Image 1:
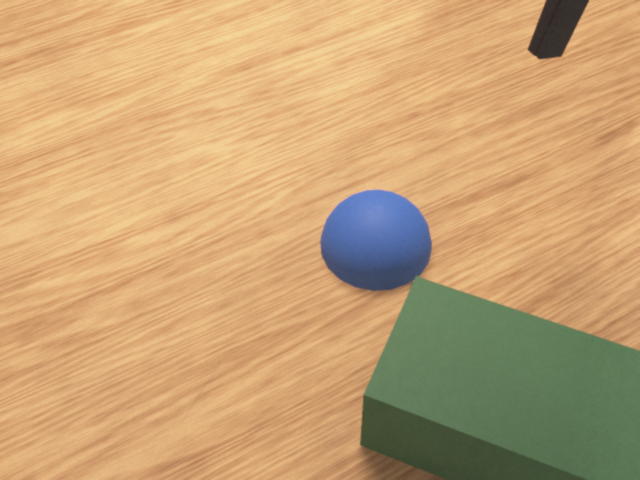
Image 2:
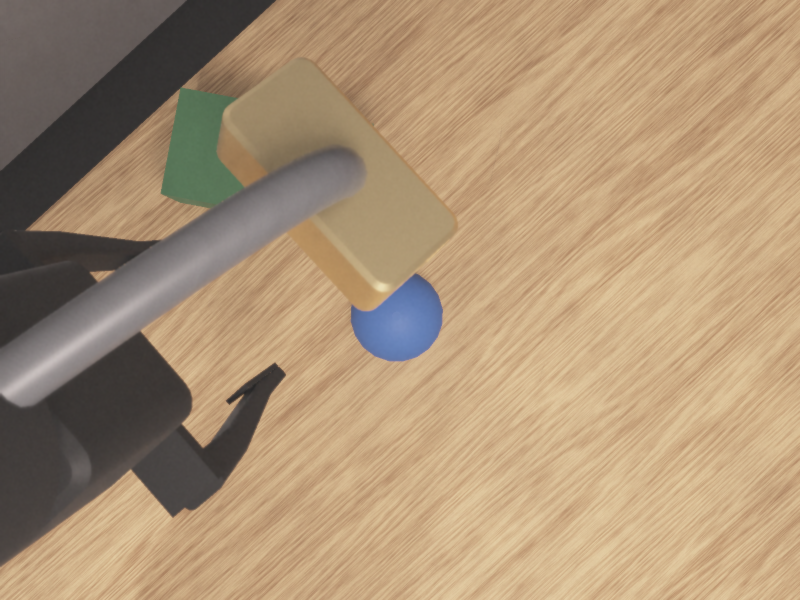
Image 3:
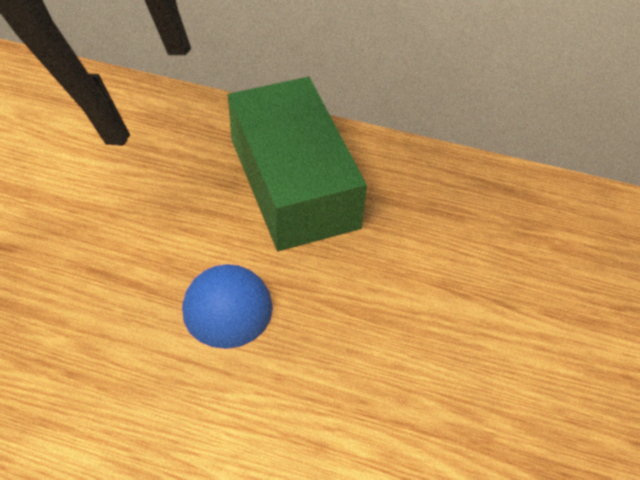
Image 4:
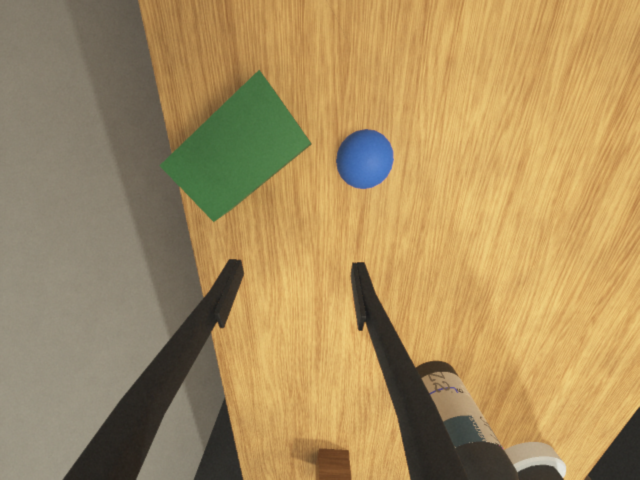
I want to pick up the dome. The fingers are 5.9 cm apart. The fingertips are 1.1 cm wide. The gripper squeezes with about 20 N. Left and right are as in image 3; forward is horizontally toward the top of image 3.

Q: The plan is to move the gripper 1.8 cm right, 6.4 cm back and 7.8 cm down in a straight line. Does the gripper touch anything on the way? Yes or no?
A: No
